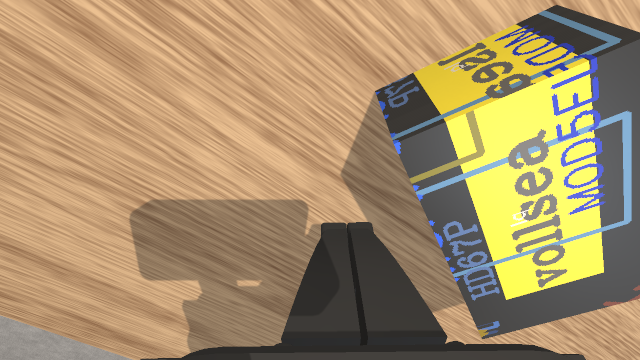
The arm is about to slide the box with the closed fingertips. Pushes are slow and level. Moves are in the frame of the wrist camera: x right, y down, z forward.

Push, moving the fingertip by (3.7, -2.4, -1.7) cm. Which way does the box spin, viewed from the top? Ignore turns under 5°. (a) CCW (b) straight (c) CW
c

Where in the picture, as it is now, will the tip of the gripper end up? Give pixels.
(472, 162)

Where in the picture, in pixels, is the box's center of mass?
(513, 198)

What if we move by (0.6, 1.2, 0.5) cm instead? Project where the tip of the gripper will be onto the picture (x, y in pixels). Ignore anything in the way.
(361, 263)

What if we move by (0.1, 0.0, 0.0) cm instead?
(348, 233)
